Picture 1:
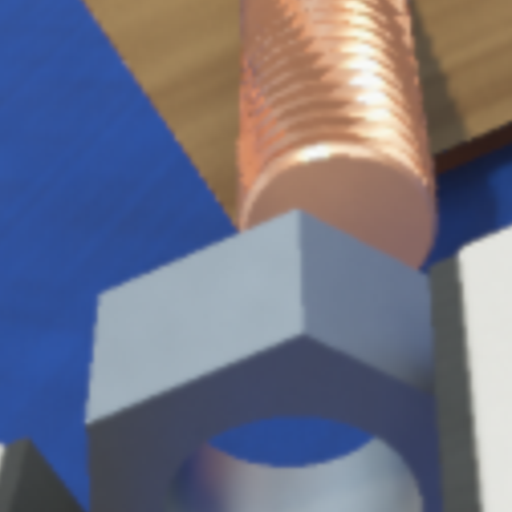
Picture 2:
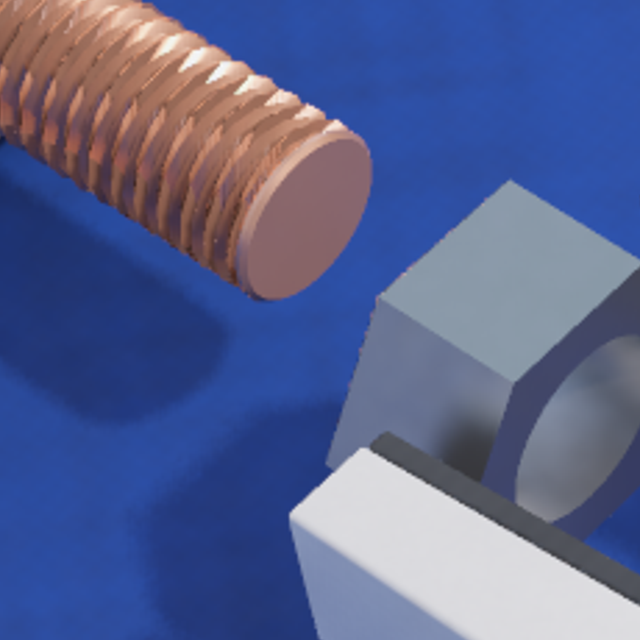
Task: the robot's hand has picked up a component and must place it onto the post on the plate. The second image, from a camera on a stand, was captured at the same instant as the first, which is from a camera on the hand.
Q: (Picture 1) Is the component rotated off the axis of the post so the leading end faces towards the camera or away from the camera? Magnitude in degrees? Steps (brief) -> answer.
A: If it were straight, the component would be seen about 39° from end-on
It's seen about 39° from end-on
Its rear end leans 39 - 39 = 0°
=> 0°
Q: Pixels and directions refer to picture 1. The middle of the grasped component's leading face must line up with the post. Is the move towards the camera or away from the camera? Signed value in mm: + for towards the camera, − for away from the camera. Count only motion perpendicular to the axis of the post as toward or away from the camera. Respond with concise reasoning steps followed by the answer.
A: Picture 1: leading end at [290, 381], post at [339, 232]
Picture 2: leading end at [452, 344], post at [310, 219]
Let g be the gap along the axis, d the offset away from picture 1's camera, and s the offset to the right in picture 1
s ≈ -4.1 mm
In picture 1 it looks 10.3 mm out along the axis: 0.57 g + 0.82 d + 0.02 s = 10.3
In picture 2 it looks 14.4 mm out along the axis: 0.87 g + 0.28 d + 0.41 s = 14.4
Solving: g = 18.6 mm, d = -0.2 mm
=> -0.2
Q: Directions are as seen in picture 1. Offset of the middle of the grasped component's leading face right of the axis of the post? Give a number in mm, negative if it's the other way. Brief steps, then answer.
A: Leading end at [290, 381], post at [339, 232]
Gap along the axis ≈ 18.5 mm
Pushed straight on, it lands at [286, 233]
Its miss has a component of 53.3 px left
Scale that way ≈ 12.87 px/mm
Offset = 53.3 / 12.87 = 4.1 mm
=> -4.1
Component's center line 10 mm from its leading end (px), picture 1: [292, 476]
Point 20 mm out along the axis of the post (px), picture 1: [350, 393]
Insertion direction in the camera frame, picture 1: [-0.11, -0.64, 0.76]
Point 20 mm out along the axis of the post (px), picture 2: [500, 340]
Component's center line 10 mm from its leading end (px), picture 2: [550, 406]
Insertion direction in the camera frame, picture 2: [-0.79, -0.47, 0.40]
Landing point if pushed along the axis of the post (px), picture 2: [276, 231]
